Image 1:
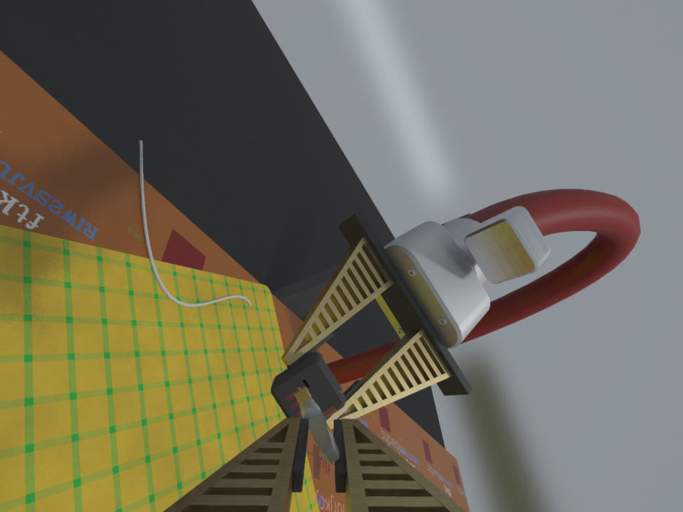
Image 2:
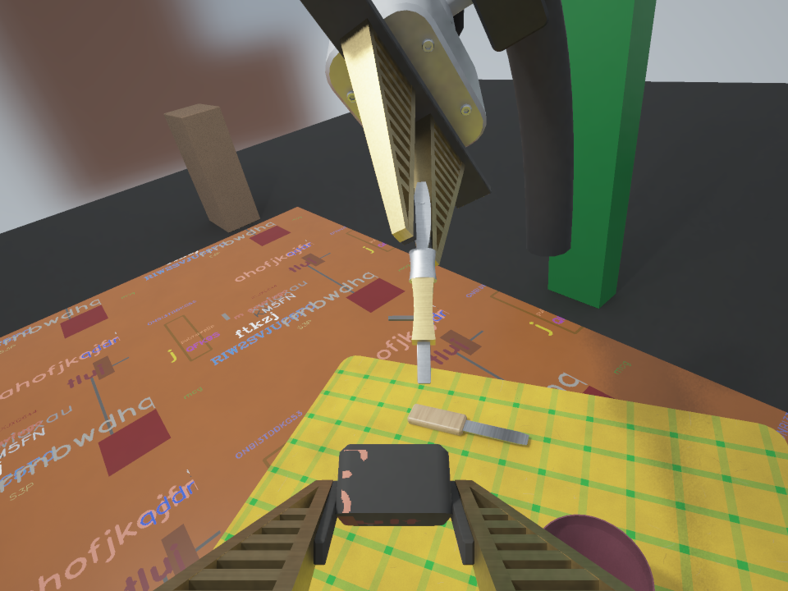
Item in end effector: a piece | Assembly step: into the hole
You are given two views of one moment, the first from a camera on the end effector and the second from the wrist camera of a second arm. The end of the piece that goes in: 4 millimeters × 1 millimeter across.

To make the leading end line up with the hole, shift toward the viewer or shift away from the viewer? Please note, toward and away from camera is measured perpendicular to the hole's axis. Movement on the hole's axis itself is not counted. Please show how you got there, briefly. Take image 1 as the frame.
Image 1: leading end at (301, 391), hole at (306, 383)
Image 2: leading end at (424, 383), hole at (415, 453)
Let g be the gap along the axis, d the offset away from image 1's camera, and s the offset to the right in image 1
s ≈ -2.0 mm
In image 1 it looks 3.2 mm out along the axis: 0.28 g + 0.96 d + 0.02 s = 3.2
In image 2 it looks 19.3 mm out along the axis: 0.97 g - 0.12 d + 0.19 s = 19.3
Solving: g = 20.0 mm, d = -2.5 mm
=> Away
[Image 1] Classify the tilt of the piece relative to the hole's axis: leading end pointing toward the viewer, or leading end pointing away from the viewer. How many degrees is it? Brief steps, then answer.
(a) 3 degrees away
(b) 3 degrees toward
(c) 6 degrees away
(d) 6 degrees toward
Leading end at (301, 391)
50 mm back along its center line: (318, 427)
If it were straight, that would be at (297, 445)
The difference has a component of 17.4 px toward the viewer
At about 3.48 px/mm, that's 17.4 / 3.48 = 5.0 mm
Its tail end leans asin(5.0 / 50) = 6° that way, so its leading end points away from the viewer
=> c
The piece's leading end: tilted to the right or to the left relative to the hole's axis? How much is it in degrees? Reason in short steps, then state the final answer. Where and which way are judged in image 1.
Leading end at (301, 391)
50 mm back along its center line: (318, 427)
If it were straight, that would be at (297, 445)
The difference has a component of 20.1 px to the right
At about 3.42 px/mm, that's 20.1 / 3.42 = 5.9 mm
Its tail end leans asin(5.9 / 50) = 7° that way, so its leading end points to the left
=> Left, 7 degrees
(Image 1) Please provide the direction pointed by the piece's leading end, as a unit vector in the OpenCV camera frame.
[-0.20, 0.13, 0.97]
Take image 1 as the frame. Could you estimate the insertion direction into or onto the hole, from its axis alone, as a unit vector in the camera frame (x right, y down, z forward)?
[-0.08, 0.04, 1.00]
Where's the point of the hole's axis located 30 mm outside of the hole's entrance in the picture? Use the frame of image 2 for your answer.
(413, 352)
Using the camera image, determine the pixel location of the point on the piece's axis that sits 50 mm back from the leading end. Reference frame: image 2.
(422, 237)
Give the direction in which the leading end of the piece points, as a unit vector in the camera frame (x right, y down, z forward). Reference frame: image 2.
[-0.01, 0.91, -0.41]
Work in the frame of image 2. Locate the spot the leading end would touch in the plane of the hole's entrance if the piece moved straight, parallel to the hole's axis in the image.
(427, 453)
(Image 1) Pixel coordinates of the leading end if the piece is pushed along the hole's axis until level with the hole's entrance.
(302, 378)
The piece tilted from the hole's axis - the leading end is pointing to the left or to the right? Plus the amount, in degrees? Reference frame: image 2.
Left, 1 degree
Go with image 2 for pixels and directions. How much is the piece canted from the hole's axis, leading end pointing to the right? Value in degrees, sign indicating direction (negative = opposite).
-1
